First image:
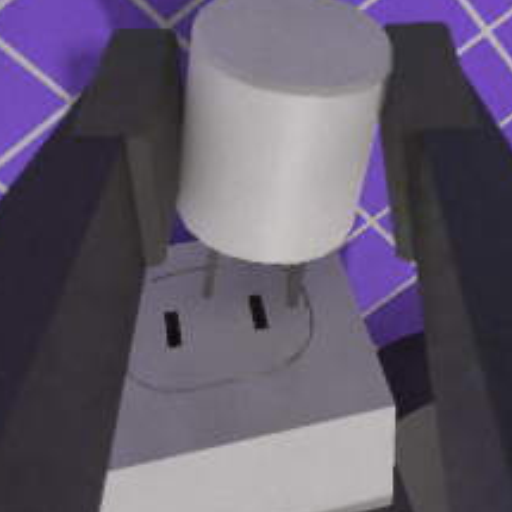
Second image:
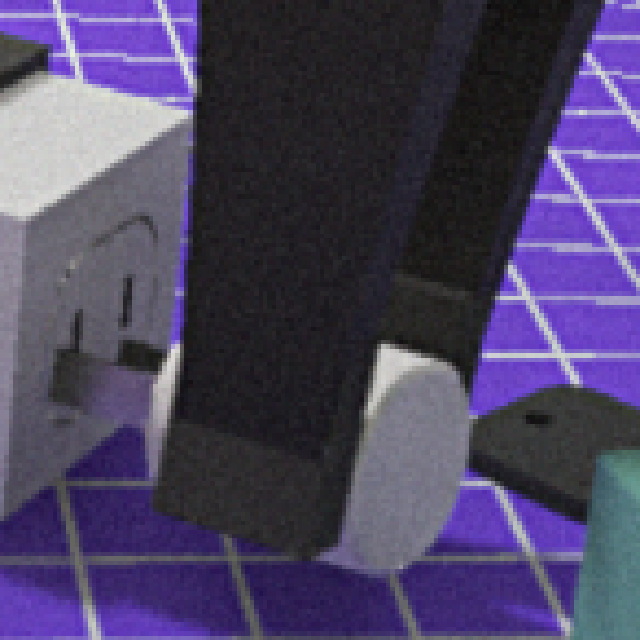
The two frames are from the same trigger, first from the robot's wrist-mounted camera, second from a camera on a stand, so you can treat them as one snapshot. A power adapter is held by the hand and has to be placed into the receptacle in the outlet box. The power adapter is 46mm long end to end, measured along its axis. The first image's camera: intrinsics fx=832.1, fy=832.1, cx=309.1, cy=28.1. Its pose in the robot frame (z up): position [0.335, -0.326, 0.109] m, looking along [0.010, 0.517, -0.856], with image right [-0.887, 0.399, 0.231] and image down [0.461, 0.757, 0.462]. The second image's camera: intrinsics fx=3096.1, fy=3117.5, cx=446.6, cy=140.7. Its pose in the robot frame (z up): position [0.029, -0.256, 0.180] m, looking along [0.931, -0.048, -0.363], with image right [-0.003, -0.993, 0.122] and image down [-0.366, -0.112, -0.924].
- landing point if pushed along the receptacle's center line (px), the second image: (75, 363)
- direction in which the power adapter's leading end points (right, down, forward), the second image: [-0.85, -0.21, 0.49]
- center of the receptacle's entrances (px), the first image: (215, 320)
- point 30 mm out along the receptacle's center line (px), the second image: (327, 387)
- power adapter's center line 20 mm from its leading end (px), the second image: (223, 410)
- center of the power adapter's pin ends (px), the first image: (250, 288)
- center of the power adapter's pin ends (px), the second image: (86, 367)
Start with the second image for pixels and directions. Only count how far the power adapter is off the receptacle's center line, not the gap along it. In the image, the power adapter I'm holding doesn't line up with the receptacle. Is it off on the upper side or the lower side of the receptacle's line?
lower
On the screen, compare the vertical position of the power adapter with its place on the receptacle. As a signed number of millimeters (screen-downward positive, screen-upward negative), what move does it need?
-5.9 mm
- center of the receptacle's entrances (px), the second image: (101, 319)
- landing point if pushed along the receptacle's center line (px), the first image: (250, 295)
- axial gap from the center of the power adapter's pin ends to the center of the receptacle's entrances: 0.0015 m
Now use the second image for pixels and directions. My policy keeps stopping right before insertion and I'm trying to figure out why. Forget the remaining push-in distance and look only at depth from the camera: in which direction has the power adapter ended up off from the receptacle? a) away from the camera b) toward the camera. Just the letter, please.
b
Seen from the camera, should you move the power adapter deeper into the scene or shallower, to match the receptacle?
Deeper
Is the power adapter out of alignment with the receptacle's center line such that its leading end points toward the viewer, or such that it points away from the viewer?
away
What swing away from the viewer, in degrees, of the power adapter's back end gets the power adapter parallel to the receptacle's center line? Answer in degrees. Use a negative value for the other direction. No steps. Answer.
+11
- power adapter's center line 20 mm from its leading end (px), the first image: (267, 190)
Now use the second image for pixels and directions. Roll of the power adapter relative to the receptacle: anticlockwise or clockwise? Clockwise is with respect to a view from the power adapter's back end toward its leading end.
clockwise
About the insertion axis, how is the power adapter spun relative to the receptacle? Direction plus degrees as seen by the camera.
CW 13°
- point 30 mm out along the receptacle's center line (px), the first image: (197, 158)
